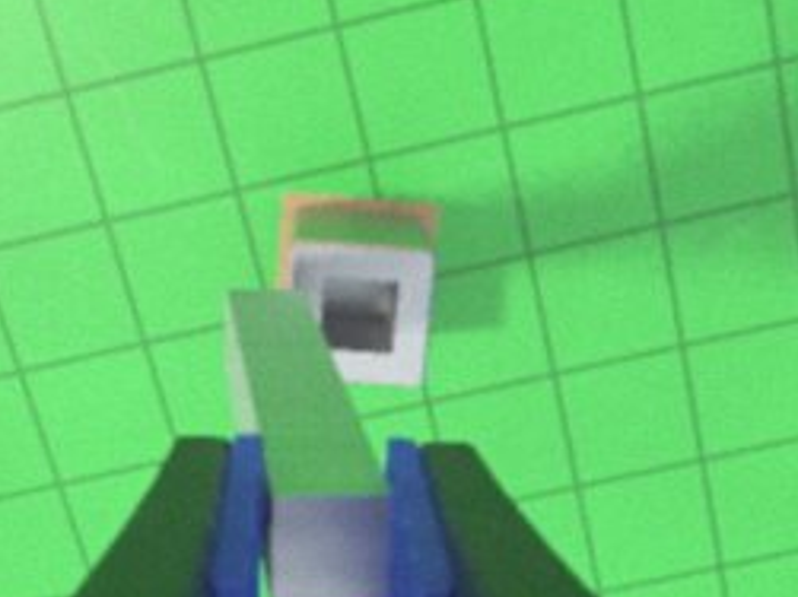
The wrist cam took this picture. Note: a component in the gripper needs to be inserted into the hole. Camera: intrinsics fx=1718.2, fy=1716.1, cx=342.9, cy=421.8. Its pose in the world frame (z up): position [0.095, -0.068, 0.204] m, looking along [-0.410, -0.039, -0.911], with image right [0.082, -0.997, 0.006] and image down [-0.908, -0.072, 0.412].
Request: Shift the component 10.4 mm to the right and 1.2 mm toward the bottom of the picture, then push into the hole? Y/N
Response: No. Tilt the component's rear end 5.5 degrees to the left, pivoting on its tip. Roll it 2.8 degrees clockwise, as seen from its rear end. Then make that move, and push it straight in.
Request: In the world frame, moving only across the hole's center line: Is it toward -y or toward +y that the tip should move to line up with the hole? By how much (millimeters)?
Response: -y, 10.5 mm
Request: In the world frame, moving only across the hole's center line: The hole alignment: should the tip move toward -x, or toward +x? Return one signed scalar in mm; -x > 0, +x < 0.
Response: 0.4
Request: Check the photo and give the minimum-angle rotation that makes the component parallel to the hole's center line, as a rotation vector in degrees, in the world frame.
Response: [-5, -2, 1]
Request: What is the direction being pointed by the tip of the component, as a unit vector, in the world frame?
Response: [-0.15, 0.09, -0.98]
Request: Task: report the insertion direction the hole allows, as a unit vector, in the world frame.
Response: [-0.11, 0.00, -0.99]
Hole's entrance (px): (358,315)
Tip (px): (264,326)
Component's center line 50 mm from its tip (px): (306,466)
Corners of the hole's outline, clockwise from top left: (324,276), (399,281), (393,354), (318,349)
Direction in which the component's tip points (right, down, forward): [-0.11, -0.28, 0.95]
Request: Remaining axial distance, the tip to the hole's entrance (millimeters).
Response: Hard to tell from nearly end-on: about 3 to 24 mm. A look from the side would help.
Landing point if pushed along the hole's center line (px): (266,305)
